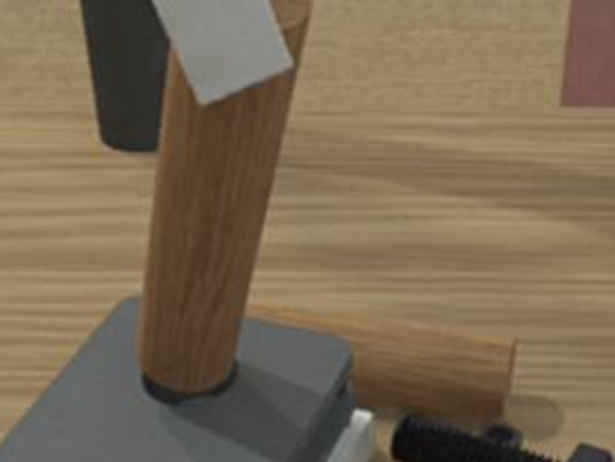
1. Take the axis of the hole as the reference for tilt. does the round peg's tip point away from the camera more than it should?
yes
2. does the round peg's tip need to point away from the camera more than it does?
no
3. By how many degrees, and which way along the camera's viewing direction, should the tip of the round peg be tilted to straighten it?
12.4° toward the camera
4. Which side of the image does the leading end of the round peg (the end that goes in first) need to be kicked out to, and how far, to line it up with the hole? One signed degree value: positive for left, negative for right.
-14.0°
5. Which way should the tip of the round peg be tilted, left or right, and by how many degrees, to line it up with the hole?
Right, 14.0 degrees
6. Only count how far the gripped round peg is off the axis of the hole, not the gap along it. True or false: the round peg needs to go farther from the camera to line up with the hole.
True
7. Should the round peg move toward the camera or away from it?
away
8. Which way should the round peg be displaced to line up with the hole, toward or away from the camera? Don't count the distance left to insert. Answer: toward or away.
away
